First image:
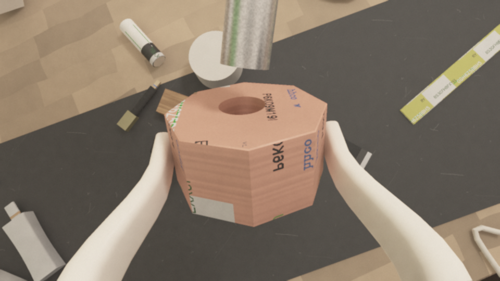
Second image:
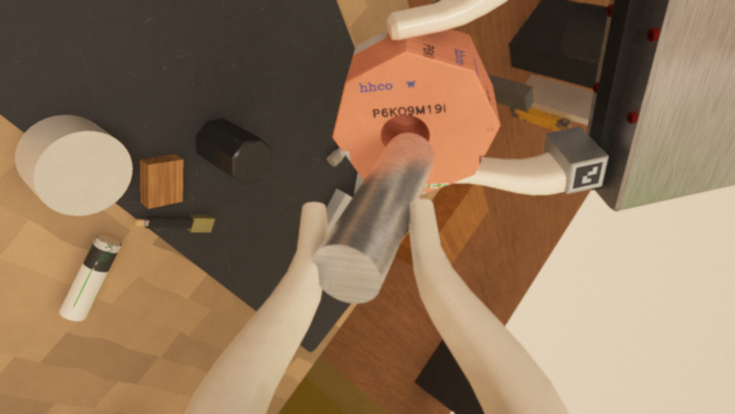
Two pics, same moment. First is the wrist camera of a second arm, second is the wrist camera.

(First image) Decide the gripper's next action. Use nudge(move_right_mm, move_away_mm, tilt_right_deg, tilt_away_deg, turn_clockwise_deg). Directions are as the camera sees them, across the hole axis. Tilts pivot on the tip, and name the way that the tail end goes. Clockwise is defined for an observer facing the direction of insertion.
nudge(-2.0, 2.6, -11, -11, 0)
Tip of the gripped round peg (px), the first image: (244, 66)
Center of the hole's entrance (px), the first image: (242, 105)
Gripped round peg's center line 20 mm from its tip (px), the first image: (251, 6)
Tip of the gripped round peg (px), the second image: (410, 156)
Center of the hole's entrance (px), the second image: (405, 136)
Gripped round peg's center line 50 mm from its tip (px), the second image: (364, 240)
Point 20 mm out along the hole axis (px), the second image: (402, 168)
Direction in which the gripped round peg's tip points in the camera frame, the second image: [0.31, -0.52, 0.80]
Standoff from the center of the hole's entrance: 16.1 mm
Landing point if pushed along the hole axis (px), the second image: (411, 131)
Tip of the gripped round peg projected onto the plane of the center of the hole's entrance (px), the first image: (247, 107)
